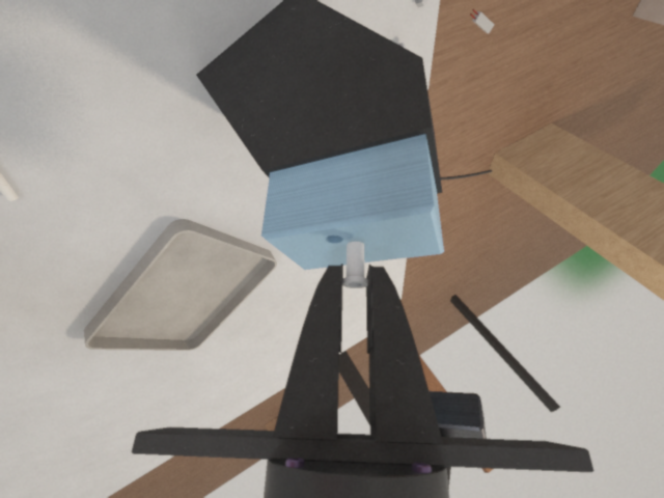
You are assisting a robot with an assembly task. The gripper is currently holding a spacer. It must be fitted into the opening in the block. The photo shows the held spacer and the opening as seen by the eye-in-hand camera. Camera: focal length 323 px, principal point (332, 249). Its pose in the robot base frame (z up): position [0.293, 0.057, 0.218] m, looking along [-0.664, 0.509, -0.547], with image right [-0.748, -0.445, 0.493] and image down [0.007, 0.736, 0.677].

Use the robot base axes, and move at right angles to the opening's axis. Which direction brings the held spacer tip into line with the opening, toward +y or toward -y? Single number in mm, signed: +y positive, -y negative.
4.5
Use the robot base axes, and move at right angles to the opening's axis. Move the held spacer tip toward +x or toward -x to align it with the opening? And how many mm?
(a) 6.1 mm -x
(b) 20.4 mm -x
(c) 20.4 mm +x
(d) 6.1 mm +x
d
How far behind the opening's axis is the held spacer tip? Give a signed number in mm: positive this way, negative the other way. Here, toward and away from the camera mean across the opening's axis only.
-0.6
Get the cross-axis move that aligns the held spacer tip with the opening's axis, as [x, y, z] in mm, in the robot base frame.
[6.1, 4.5, -4.8]
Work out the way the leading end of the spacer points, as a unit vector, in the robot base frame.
[-0.31, -0.48, -0.82]
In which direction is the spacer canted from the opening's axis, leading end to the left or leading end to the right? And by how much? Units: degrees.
0°
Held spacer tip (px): (355, 245)
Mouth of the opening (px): (334, 239)
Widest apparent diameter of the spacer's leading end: 18 px
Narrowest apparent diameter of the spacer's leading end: 7 px
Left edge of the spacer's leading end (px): (346, 245)
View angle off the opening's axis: 63°
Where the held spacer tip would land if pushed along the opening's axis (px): (355, 239)
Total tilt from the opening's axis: 1°
